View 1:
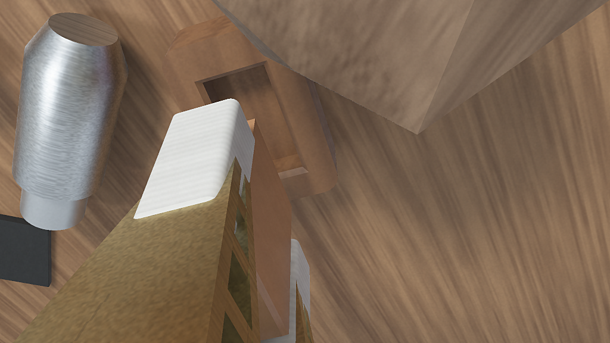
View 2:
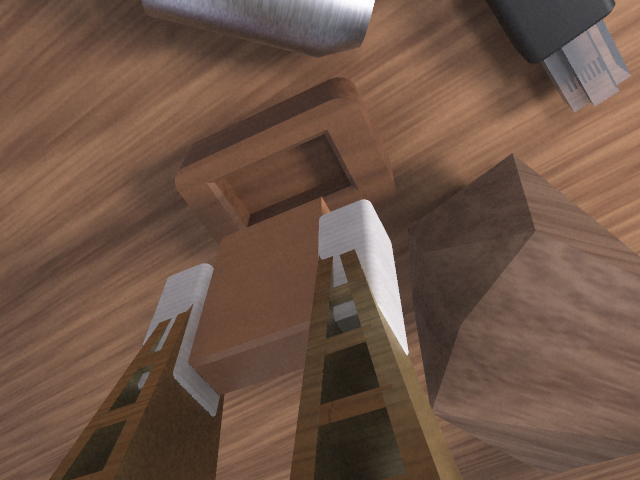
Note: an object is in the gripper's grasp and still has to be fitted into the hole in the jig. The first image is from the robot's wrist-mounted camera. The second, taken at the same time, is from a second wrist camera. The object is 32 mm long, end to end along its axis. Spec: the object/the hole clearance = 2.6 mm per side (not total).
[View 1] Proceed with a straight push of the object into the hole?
Yes. It's lined up and straight, so guide it straight in.
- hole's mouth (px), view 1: (254, 129)
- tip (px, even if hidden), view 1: (254, 168)
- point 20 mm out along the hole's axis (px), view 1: (247, 185)
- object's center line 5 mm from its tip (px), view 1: (252, 183)
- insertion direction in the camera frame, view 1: [0.00, -0.59, 0.81]
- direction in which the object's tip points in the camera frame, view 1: [0.00, -0.59, 0.81]
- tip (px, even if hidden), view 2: (281, 231)
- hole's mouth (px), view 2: (283, 186)
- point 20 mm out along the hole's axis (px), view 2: (275, 242)
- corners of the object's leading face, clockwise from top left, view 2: (228, 236), (319, 199), (335, 226), (246, 261)
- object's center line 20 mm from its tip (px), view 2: (272, 303)
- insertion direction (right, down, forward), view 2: [0.00, -0.59, 0.81]
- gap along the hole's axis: 15 mm
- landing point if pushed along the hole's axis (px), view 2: (286, 190)
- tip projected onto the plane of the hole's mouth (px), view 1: (259, 127)
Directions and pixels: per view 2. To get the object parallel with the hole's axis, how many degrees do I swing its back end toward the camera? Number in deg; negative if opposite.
0
